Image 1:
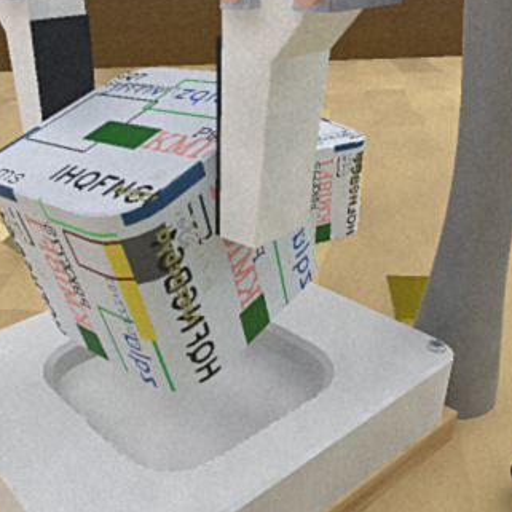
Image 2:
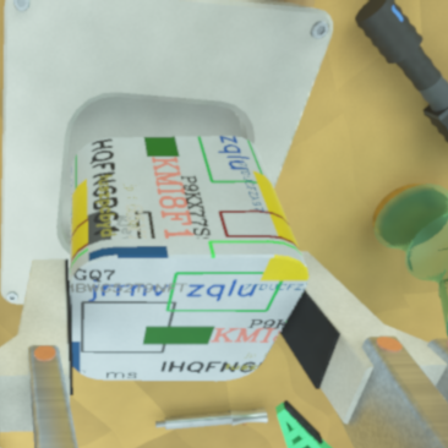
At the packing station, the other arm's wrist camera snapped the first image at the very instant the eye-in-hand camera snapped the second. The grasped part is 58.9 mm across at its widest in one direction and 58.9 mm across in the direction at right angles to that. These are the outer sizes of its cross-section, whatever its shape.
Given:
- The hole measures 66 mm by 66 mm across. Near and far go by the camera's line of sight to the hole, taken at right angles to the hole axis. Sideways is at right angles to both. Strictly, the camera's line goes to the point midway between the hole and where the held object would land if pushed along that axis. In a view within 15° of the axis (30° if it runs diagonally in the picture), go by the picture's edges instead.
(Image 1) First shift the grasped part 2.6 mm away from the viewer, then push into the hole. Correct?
Not yet. That move goes the wrong way. Swing the grasped part's tail end 12° to the right and 8° away from the viewer, pivoting on its leading end. Twist it 6° clockwise, as seen from its tail end. Move the grasped part 2.6 mm toward the viewer. Then push it straight in.
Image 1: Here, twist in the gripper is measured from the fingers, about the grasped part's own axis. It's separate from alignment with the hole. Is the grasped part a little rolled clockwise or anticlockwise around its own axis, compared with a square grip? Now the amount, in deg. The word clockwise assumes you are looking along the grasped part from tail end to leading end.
0°
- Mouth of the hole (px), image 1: [184, 364]
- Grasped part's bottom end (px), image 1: [182, 293]
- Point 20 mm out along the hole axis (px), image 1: [180, 306]
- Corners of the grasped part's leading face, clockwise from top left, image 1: [43, 324], [179, 214], [334, 259], [187, 407]
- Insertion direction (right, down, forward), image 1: [0.07, 0.85, 0.52]
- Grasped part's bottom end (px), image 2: [156, 211]
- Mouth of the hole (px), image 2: [149, 191]
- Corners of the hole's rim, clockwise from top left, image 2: [74, 94], [260, 110], [209, 267], [58, 257]
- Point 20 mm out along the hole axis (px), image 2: [158, 214]
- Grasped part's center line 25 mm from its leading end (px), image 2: [164, 263]
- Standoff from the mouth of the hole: 22.5 mm
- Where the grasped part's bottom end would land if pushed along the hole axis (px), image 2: [146, 185]
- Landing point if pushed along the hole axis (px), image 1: [187, 359]
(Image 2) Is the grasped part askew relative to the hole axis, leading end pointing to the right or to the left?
Right
